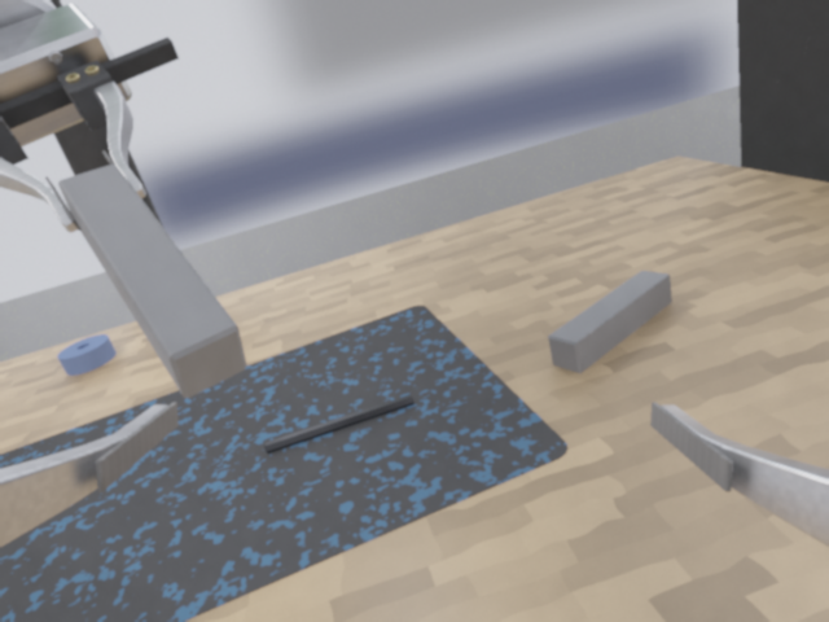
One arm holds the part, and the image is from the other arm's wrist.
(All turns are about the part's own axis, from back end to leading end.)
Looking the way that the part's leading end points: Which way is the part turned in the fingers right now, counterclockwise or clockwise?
Counterclockwise
